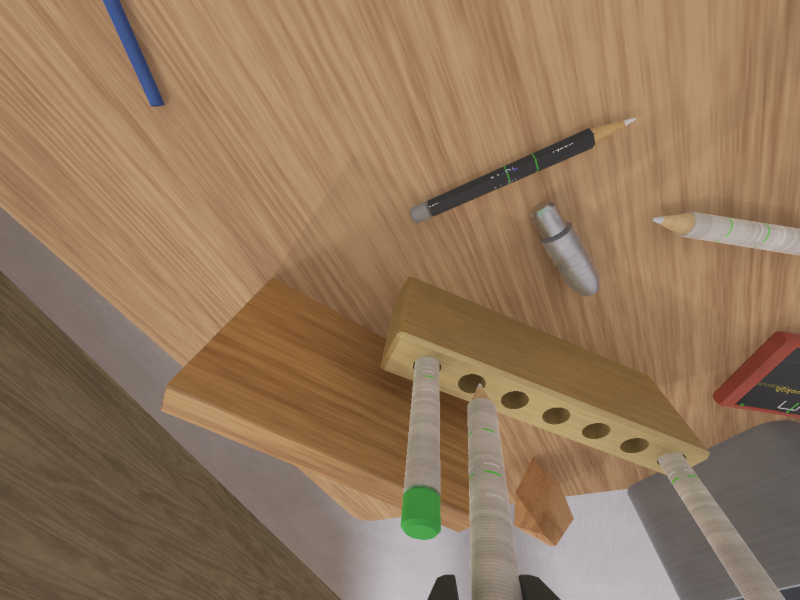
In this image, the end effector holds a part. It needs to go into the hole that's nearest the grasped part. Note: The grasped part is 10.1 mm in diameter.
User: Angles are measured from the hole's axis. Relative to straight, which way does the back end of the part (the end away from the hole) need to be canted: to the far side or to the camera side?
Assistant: Far side
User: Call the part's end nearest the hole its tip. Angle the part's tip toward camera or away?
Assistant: toward
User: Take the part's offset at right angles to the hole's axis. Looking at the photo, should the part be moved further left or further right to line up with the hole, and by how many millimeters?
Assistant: Further left, 3 mm
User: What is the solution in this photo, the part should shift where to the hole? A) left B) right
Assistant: A
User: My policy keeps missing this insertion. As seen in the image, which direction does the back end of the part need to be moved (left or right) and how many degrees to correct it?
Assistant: Right, 3 degrees
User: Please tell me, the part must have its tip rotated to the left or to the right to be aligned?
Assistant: To the left.
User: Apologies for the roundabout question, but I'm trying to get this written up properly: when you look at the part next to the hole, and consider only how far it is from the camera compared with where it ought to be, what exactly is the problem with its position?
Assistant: It's too close to the camera
